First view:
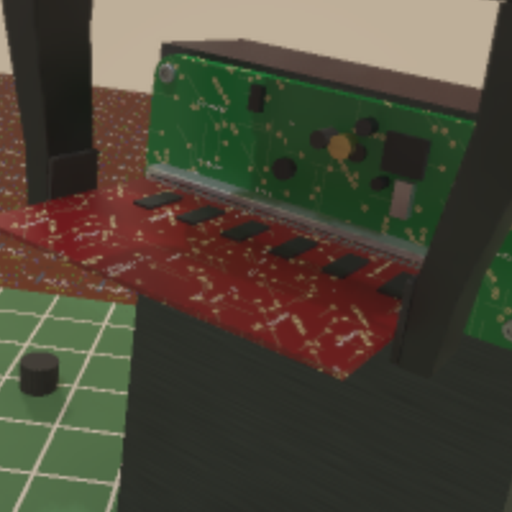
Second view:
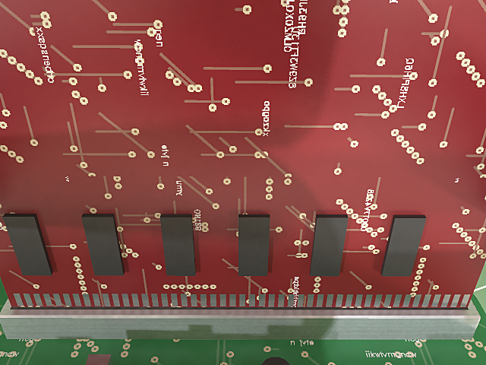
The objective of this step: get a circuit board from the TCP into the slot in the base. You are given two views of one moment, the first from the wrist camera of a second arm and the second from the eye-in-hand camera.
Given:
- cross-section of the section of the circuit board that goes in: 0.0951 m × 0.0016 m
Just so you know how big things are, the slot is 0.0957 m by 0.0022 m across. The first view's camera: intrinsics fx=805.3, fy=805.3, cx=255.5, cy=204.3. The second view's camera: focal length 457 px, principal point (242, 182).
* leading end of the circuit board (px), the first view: (288, 223)
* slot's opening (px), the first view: (289, 223)
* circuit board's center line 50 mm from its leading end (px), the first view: (169, 273)
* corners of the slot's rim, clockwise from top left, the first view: (155, 175), (455, 274), (453, 282), (155, 182)
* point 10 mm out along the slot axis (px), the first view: (269, 232)
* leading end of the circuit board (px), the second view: (240, 304)
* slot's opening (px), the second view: (239, 305)
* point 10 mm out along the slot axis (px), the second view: (240, 270)
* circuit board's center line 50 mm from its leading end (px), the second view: (241, 73)
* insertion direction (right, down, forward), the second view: [0.00, 0.84, 0.54]
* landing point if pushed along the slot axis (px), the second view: (240, 305)
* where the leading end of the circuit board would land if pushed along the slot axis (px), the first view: (289, 223)
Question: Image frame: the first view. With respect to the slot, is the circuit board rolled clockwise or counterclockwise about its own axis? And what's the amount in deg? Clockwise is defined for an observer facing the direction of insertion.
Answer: 0°
